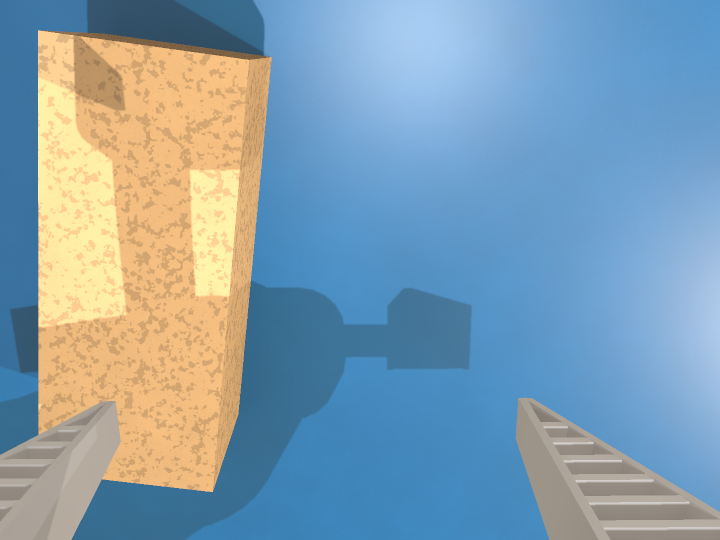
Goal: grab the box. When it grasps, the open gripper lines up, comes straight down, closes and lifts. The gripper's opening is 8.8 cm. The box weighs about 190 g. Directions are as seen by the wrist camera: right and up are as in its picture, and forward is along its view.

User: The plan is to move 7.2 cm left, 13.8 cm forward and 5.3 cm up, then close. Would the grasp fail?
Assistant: No.

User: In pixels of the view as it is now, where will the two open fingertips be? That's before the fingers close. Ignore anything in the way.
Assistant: [59, 223] and [270, 221]

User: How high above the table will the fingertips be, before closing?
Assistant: 2.5 cm

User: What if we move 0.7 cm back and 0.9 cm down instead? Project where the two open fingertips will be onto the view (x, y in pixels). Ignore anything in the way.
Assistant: [106, 469] and [524, 465]

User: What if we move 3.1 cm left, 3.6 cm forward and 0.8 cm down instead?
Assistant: [47, 422] and [372, 419]

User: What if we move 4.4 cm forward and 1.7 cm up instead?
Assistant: [171, 327] and [482, 324]
